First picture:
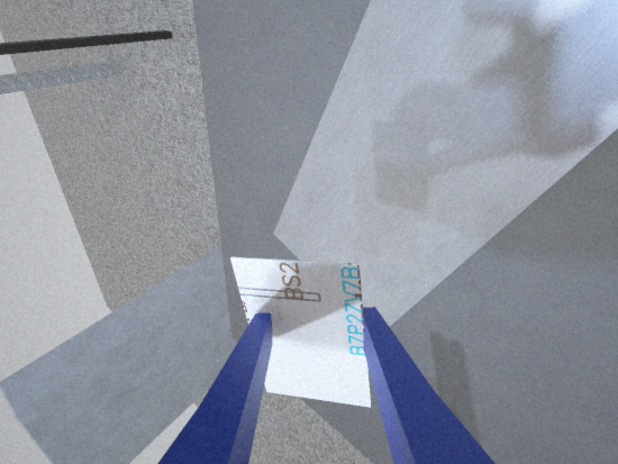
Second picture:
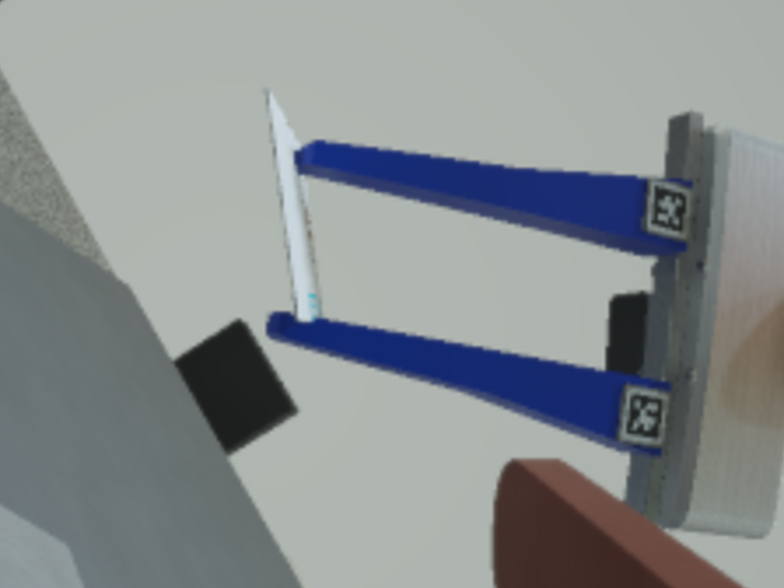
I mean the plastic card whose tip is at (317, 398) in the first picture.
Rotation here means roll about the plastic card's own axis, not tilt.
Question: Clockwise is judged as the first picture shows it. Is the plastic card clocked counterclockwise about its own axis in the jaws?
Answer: No
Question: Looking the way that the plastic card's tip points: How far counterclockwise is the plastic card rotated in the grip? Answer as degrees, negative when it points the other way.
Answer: -16
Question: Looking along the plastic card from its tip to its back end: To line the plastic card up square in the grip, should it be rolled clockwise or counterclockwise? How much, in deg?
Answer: 16° clockwise
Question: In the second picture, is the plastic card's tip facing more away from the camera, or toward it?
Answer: Toward
